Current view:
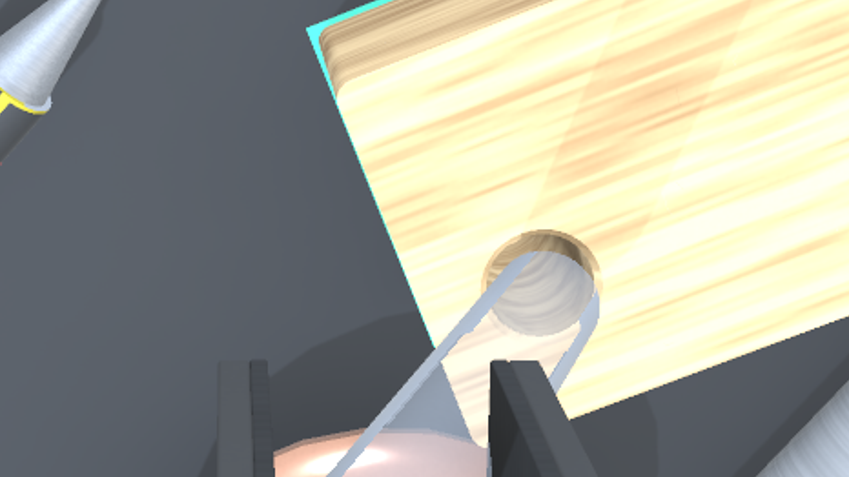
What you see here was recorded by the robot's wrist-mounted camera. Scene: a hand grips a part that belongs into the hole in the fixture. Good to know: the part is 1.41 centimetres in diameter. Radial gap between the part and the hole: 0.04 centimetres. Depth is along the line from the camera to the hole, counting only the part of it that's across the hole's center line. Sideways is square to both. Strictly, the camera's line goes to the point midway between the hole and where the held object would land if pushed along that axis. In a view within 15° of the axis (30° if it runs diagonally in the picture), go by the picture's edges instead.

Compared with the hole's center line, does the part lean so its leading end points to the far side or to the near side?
Far side
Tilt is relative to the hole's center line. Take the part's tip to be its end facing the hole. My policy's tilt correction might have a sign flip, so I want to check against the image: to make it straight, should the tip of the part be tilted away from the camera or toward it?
The tip should be tilted toward the camera.
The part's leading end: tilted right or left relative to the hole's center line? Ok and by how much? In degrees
Right, 19°
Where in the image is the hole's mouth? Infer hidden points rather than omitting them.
(541, 287)
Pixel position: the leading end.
(548, 299)
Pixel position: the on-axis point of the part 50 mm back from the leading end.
(448, 440)
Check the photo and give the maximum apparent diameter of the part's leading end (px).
98 px
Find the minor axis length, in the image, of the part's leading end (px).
88 px
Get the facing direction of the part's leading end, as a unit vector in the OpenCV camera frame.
[0.40, -0.14, 0.91]
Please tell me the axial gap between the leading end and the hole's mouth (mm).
5.1 mm
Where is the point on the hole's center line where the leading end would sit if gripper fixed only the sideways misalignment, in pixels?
(549, 301)
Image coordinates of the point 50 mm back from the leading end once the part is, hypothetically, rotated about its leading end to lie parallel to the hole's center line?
(649, 473)
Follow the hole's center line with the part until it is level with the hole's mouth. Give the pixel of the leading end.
(540, 286)
